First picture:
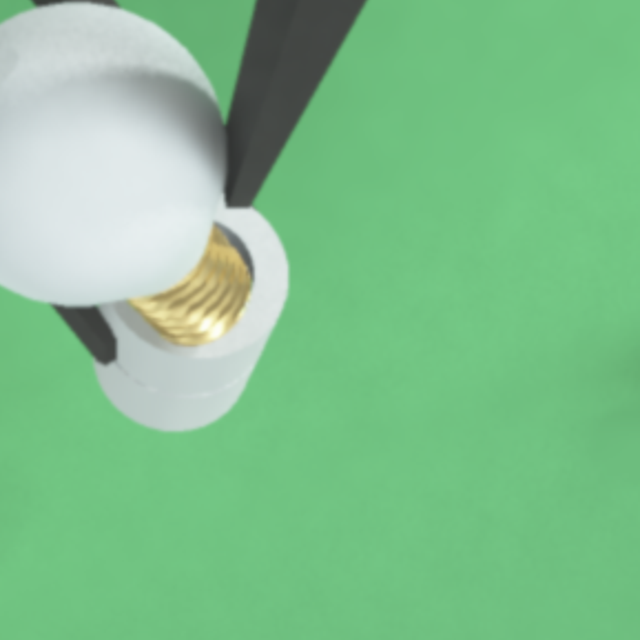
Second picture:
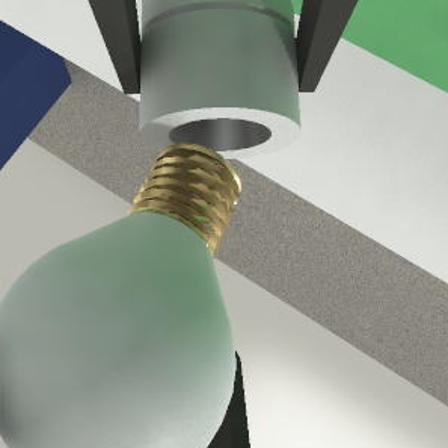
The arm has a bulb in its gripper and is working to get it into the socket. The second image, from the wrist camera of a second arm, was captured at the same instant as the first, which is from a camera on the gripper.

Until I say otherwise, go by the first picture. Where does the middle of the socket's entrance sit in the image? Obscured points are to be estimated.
(195, 269)
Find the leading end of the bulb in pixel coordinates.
(201, 298)
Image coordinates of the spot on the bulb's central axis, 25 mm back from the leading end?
(126, 212)
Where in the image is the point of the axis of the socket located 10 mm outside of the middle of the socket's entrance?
(203, 242)
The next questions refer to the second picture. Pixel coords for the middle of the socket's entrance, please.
(219, 135)
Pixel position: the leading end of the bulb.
(200, 173)
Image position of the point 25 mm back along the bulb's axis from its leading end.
(147, 284)
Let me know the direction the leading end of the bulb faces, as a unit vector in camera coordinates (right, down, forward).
[0.35, -0.65, 0.67]
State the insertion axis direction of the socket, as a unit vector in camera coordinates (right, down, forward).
[-0.01, -0.93, 0.37]
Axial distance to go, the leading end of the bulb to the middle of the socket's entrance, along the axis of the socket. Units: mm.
5.2 mm
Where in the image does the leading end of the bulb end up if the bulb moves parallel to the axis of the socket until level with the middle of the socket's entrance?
(199, 146)
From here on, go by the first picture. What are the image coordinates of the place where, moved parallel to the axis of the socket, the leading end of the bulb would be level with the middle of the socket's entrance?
(197, 311)
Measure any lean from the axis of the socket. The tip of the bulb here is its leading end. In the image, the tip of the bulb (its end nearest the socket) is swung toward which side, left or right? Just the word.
right
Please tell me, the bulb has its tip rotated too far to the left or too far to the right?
Too far to the right.
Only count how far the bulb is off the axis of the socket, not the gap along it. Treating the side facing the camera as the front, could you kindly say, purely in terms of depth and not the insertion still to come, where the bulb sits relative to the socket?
In front of it
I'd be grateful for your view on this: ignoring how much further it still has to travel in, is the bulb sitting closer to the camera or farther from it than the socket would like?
closer
